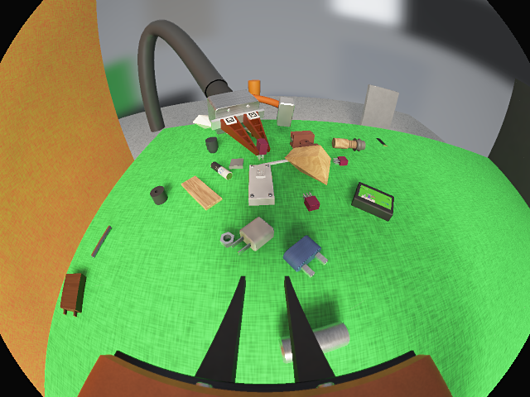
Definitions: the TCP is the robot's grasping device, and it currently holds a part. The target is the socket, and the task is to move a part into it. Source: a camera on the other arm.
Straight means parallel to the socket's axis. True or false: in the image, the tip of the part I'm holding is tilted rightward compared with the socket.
False
